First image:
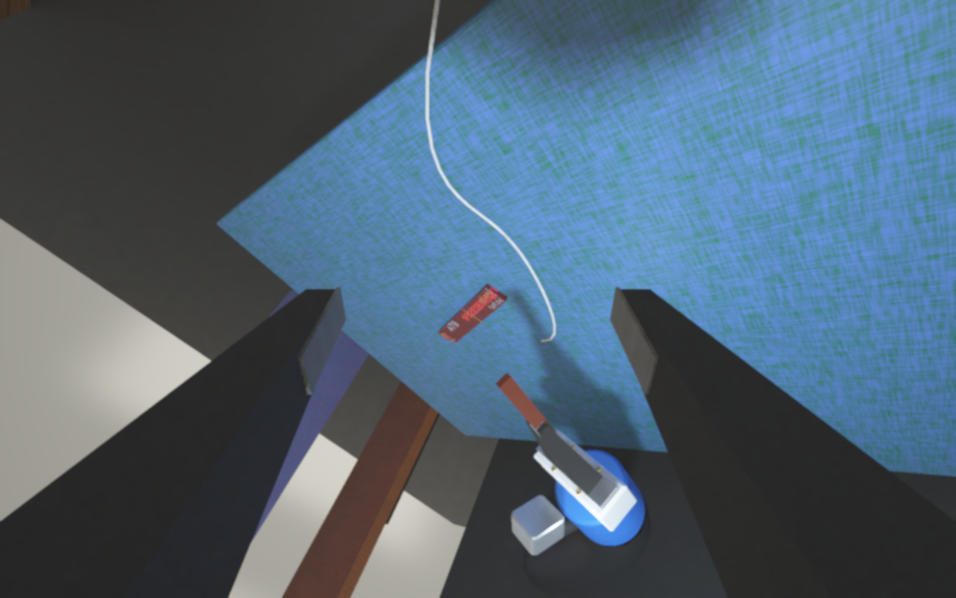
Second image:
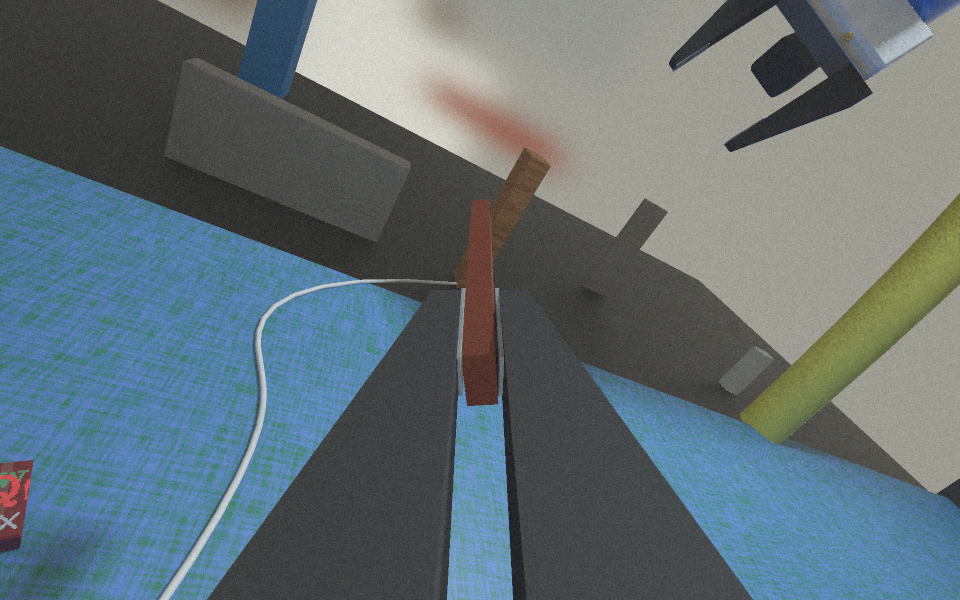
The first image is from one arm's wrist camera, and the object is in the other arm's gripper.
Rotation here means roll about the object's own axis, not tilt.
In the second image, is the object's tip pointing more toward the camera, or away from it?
away

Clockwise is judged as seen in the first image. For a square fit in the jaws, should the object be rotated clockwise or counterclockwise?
counterclockwise
